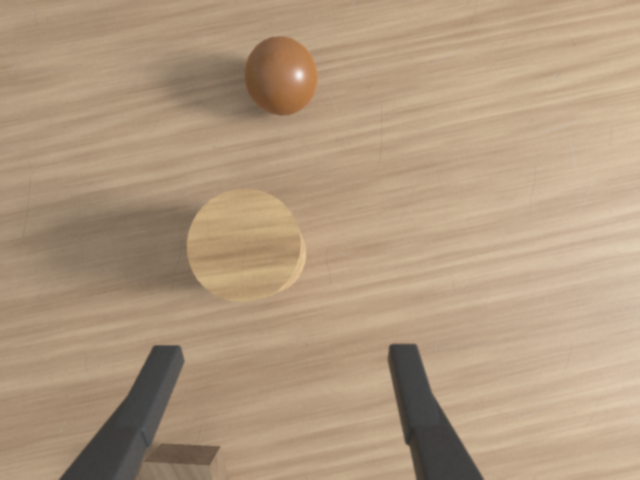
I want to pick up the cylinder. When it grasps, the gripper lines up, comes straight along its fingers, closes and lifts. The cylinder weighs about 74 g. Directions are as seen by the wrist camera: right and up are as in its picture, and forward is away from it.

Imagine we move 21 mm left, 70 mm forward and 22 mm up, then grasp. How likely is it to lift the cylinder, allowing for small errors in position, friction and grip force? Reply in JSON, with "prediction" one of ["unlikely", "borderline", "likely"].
{"prediction": "likely"}

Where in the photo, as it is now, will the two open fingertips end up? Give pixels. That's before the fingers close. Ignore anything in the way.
(192, 264) and (318, 264)
